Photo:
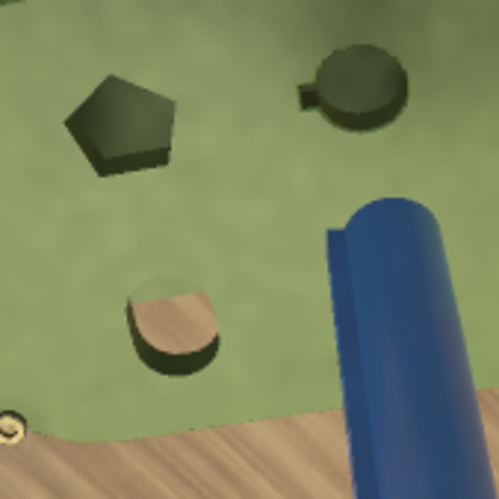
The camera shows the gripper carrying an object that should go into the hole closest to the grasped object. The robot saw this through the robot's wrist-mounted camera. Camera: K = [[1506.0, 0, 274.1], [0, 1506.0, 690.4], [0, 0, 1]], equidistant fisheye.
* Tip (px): (391, 239)
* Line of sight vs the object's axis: 33°
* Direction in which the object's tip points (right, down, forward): [-0.04, -0.77, 0.64]
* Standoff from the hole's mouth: 22 mm
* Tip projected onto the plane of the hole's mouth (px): (377, 149)
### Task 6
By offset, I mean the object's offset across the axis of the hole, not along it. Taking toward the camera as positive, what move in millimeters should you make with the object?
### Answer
8 mm
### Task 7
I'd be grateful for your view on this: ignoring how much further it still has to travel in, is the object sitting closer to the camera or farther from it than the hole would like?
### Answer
farther
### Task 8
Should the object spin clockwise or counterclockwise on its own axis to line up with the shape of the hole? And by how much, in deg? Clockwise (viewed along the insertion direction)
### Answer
10° counterclockwise
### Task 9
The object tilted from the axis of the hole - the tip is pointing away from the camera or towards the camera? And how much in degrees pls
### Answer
6° towards
